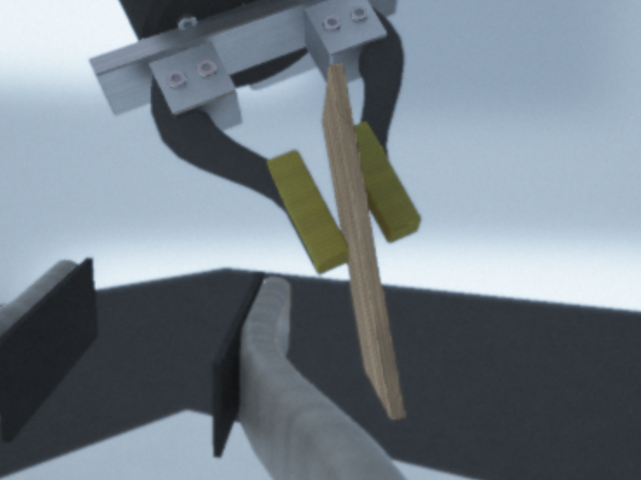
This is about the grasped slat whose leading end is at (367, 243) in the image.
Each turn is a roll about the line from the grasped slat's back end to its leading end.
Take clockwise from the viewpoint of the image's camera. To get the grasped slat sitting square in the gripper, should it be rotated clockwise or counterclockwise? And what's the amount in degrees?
Counterclockwise, 14°
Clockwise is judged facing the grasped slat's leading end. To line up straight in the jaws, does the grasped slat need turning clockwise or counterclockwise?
Counterclockwise
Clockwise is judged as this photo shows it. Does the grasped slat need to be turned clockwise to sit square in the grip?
No
